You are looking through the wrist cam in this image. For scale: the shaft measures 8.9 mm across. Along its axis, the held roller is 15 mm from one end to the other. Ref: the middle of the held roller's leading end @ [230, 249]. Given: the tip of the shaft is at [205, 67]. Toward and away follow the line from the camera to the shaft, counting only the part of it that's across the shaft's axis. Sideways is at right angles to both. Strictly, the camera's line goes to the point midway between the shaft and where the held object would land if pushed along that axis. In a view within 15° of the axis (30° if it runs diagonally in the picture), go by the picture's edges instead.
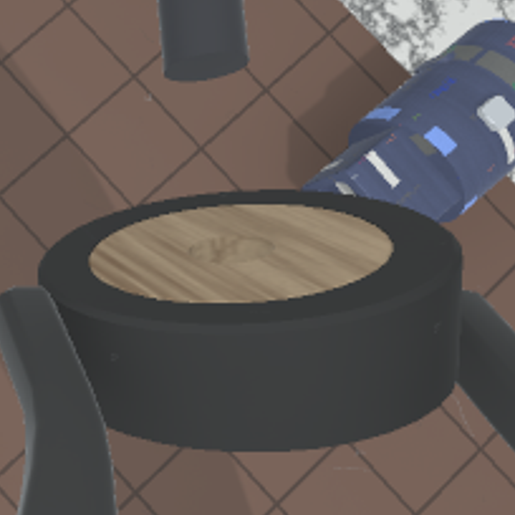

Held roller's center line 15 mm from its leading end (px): [235, 359]
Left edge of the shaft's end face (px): [163, 74]
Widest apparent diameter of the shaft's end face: 87 px
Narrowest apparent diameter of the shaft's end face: 26 px
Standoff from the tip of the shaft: 20.2 mm
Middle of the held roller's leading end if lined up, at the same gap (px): [222, 233]
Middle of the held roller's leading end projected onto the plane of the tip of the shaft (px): [215, 91]

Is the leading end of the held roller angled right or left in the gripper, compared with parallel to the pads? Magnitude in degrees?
Left, 13°

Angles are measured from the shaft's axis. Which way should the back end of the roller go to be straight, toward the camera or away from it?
Toward the camera, by 34°.

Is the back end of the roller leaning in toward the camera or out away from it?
away

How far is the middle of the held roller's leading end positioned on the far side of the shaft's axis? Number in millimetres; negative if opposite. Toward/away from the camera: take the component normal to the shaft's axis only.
9.0

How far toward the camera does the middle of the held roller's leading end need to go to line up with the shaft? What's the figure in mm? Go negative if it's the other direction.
9.0
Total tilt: 34°
